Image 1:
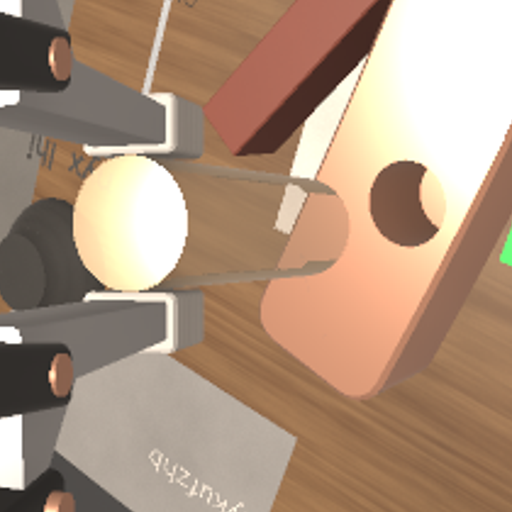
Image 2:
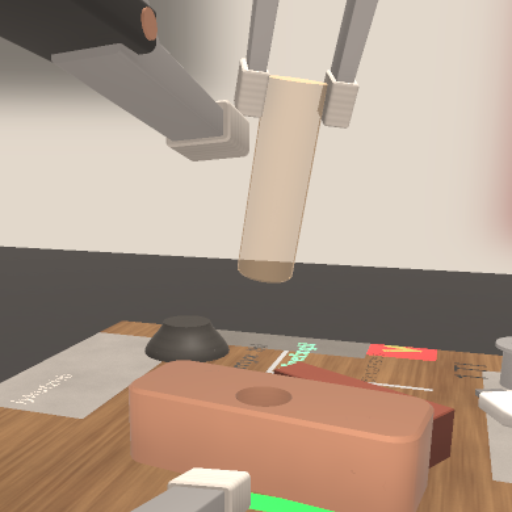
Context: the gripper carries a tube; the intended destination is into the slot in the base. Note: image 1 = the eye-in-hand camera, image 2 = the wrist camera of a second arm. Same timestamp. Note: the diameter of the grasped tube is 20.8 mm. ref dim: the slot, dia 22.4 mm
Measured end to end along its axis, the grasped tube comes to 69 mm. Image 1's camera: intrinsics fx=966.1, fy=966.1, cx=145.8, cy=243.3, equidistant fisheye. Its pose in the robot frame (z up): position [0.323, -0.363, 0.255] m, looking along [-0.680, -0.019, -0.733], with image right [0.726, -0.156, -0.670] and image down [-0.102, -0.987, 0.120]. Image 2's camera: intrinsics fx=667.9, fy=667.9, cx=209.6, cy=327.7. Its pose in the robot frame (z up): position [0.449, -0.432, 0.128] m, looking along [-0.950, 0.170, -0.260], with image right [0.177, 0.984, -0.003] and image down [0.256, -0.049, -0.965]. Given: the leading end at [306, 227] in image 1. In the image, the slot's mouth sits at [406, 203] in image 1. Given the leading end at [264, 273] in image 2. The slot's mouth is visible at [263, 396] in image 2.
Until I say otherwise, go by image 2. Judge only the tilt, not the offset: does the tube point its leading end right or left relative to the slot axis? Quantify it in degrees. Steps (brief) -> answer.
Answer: Leading end at [264, 273]
50 mm back along its center line: [286, 138]
If it were straight, that would be at [266, 135]
The difference has a component of 19.8 px right
At about 2.86 px/mm, that's 19.8 / 2.86 = 6.9 mm
Its back end leans asin(6.9 / 50) = 8° that way, so its leading end points left
Answer: left, 8°
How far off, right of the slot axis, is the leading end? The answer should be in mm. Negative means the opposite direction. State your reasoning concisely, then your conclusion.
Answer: Leading end at [264, 273], slot at [263, 396]
Gap along the axis ≈ 49.3 mm
Pushed straight in, it lands at [261, 396]
Its miss has a component of 1.7 px left
Scale that way ≈ 2.54 px/mm
Offset = 1.7 / 2.54 = 0.7 mm
Answer: -0.7
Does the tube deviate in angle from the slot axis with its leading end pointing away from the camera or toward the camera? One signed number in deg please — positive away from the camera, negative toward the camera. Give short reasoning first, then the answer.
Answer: If it were straight, the tube would be seen about 80° from end-on
It's seen about 71° from end-on
Its back end leans 80 - 71 = 9° toward the camera, so its leading end points away from the camera
Answer: 9
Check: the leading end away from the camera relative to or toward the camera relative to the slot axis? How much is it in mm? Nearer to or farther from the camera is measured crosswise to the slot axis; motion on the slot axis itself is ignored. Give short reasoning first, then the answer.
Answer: Image 2: leading end at [264, 273], slot at [263, 396]
Image 1: leading end at [306, 227], slot at [406, 203]
Let g be the gap along the axis, d the offset away from image 2's camera, and s the offset to the right in image 2
s ≈ -0.7 mm
In image 2 it looks 45.8 mm out along the axis: 0.93 g + 0.36 d = 45.8
In image 1 it looks 22.2 mm out along the axis: 0.46 g + 0.85 d - 0.27 s = 22.2
Solving: g = 49.6 mm, d = -1.0 mm
Answer: toward, 1.0 mm
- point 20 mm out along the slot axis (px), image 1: [369, 210]
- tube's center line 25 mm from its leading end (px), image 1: [255, 226]
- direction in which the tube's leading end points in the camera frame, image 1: [0.54, -0.01, 0.84]
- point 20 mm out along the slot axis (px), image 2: [264, 347]
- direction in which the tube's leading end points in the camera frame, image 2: [-0.12, 0.90, 0.41]
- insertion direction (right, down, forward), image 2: [0.00, 0.97, 0.26]
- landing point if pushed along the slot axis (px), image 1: [408, 206]
